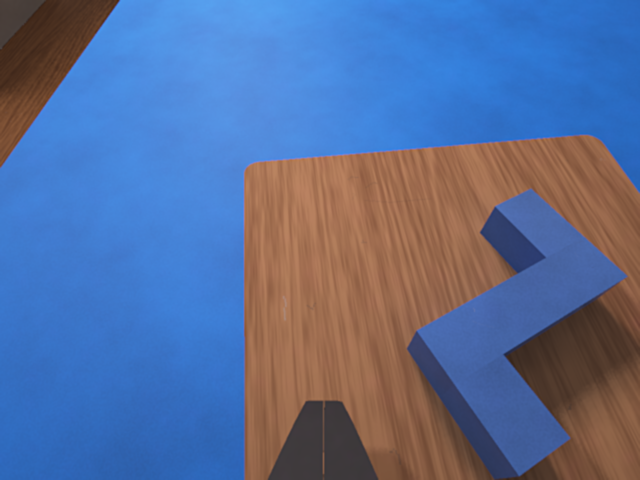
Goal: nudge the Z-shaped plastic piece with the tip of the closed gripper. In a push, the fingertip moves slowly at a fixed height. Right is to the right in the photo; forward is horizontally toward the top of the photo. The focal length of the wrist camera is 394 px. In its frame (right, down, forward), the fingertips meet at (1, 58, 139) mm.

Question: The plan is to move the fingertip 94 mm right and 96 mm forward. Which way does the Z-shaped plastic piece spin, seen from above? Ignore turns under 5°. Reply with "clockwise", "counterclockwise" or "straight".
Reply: clockwise
